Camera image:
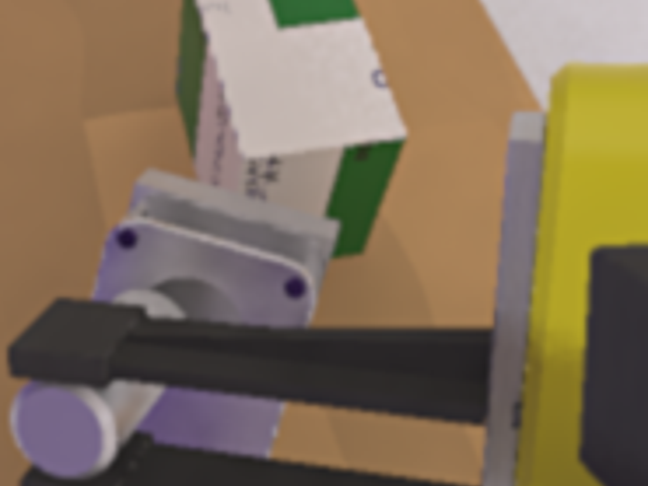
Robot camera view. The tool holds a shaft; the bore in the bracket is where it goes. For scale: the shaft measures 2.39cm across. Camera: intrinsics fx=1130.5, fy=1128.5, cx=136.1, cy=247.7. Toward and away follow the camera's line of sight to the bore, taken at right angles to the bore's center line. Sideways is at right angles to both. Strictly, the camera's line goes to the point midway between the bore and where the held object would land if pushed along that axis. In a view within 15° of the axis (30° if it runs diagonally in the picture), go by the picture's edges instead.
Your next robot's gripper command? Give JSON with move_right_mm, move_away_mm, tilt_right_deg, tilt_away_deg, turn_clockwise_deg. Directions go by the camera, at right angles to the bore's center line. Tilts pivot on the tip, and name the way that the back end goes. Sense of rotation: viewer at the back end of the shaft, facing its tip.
{"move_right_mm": 8.4, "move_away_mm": -4.9, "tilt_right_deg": 5, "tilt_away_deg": -4, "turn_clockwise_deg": 0}
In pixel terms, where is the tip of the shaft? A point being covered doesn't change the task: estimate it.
[148, 331]
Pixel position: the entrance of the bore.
[187, 331]
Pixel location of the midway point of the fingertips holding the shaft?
[38, 400]
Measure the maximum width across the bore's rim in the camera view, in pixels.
114 px
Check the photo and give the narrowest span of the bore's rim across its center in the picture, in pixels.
104 px
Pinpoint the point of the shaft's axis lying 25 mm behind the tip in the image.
[113, 370]
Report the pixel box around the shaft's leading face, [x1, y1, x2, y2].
[111, 294, 185, 367]
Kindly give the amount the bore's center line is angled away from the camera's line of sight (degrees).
24°
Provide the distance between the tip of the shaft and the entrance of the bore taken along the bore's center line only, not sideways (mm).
1 mm
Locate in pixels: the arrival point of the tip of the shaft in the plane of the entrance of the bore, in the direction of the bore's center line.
[149, 330]
